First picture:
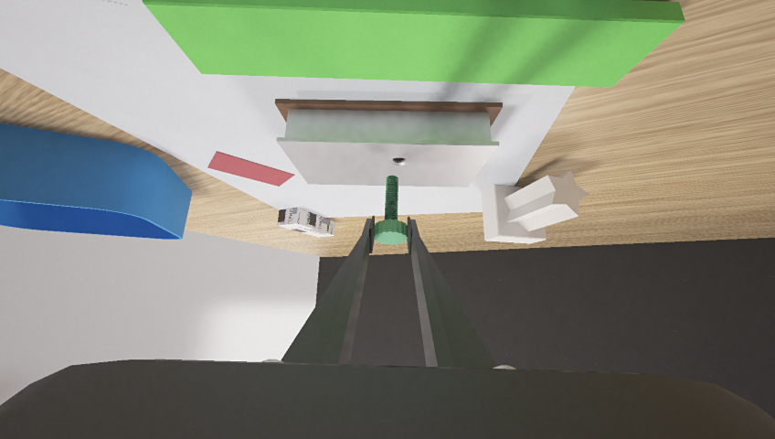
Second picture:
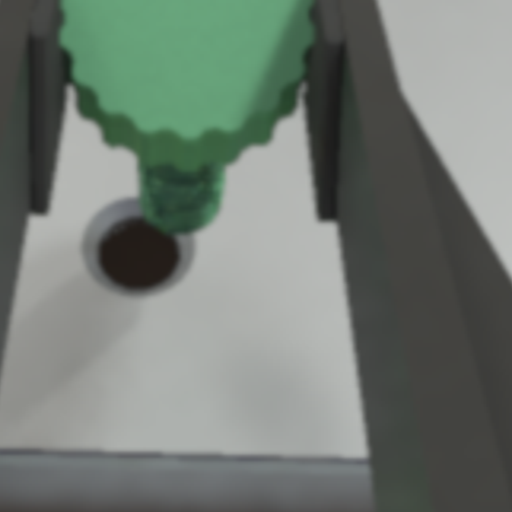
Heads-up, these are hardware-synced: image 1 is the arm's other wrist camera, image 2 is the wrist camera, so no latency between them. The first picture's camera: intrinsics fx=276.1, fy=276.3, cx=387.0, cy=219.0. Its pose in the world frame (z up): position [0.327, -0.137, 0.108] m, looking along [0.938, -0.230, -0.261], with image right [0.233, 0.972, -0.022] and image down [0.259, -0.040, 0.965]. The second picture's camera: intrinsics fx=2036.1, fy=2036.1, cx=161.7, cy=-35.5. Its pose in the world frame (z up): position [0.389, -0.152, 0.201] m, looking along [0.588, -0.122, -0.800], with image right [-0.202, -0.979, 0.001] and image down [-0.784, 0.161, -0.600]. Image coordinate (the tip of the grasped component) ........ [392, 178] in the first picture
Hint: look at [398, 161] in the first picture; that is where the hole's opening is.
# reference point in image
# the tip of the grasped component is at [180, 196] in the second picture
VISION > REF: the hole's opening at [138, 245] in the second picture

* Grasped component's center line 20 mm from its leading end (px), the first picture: [391, 206]
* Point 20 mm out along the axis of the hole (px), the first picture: [398, 191]
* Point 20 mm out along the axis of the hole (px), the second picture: [136, 136]
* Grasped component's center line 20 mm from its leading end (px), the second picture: [183, 116]
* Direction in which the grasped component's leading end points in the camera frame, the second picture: [0.00, 0.43, 0.90]
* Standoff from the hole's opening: 12.2 mm
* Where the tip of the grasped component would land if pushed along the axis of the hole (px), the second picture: [179, 260]
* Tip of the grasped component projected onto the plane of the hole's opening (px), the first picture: [392, 160]
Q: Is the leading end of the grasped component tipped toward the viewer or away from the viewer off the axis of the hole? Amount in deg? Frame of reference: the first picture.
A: 11° away
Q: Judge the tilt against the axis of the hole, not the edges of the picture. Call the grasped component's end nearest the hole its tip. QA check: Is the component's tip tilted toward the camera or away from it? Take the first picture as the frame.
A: The tip is tilted 11° away from the camera.
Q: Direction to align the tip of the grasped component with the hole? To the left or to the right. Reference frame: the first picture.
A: Right
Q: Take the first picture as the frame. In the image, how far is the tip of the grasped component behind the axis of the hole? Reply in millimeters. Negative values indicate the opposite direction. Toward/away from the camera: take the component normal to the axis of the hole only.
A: -1.5
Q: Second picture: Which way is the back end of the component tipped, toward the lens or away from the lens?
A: Toward the lens
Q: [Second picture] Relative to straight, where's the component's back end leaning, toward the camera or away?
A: It's leaning toward the camera.
